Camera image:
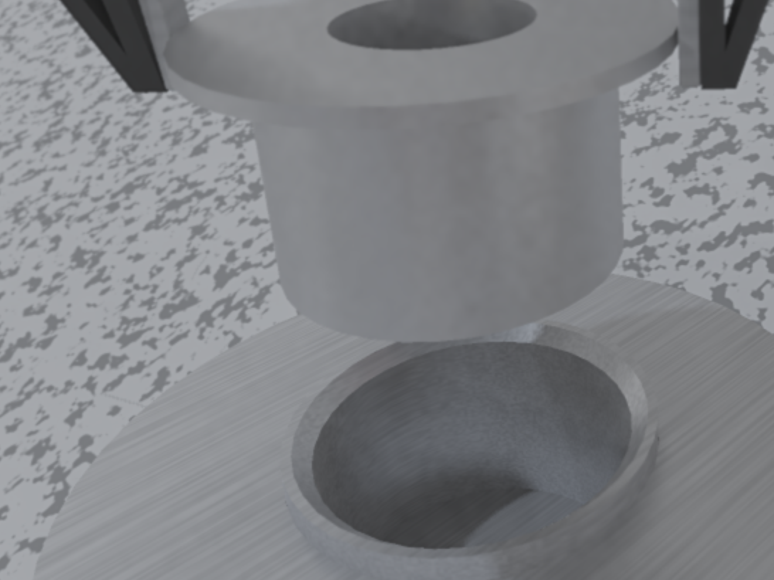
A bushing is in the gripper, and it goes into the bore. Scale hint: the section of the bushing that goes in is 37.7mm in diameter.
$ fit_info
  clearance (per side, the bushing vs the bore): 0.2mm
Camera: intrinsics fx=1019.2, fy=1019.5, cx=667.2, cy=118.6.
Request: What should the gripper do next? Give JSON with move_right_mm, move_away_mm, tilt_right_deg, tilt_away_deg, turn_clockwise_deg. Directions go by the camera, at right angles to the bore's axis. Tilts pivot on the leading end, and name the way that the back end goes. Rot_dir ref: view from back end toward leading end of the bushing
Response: {"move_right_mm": 0.1, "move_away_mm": 0.0, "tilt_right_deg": 0, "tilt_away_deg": 0, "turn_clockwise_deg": 0}
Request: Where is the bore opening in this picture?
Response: (474, 417)
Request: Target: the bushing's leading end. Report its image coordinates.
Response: (456, 246)
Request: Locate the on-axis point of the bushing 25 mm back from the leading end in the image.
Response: (435, 33)
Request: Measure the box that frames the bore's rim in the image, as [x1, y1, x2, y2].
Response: [310, 329, 630, 534]
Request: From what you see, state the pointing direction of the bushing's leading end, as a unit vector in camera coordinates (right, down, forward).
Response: [0.01, 0.93, 0.37]
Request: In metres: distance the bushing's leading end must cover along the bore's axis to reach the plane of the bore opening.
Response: 0.0233 m
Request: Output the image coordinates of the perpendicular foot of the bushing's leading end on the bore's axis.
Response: (457, 246)
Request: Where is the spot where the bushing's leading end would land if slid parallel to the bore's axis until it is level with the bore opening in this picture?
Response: (473, 417)
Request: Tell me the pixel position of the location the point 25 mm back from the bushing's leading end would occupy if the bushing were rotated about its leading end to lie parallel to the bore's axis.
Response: (435, 33)
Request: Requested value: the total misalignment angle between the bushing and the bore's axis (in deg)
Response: 0°
